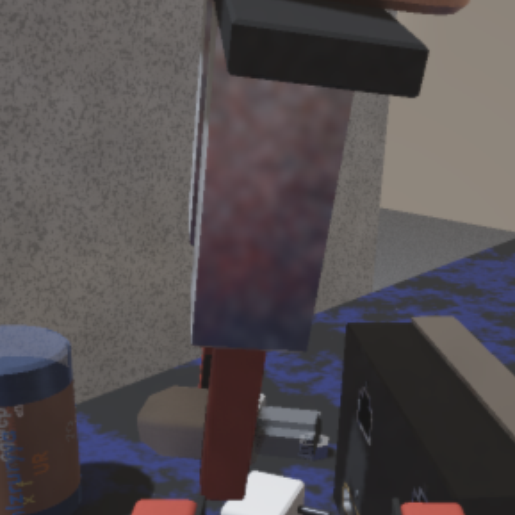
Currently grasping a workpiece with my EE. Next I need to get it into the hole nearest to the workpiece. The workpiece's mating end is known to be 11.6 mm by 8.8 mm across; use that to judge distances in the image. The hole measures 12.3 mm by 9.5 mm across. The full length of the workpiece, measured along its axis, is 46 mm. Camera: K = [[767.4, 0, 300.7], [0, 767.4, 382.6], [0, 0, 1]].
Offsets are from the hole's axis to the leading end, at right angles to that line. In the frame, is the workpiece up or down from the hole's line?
It's down from the line in the frame.
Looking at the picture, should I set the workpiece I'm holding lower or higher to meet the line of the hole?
higher
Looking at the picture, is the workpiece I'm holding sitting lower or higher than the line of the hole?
lower
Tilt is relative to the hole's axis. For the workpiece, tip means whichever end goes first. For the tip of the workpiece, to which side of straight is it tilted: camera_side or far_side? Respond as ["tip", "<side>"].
["tip", "camera_side"]
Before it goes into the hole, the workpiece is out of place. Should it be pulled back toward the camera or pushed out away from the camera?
Pulled back
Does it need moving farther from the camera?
No.
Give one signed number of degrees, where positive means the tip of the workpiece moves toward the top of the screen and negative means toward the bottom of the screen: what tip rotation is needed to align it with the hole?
7
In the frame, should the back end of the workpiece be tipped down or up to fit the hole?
down
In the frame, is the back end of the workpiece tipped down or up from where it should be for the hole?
up
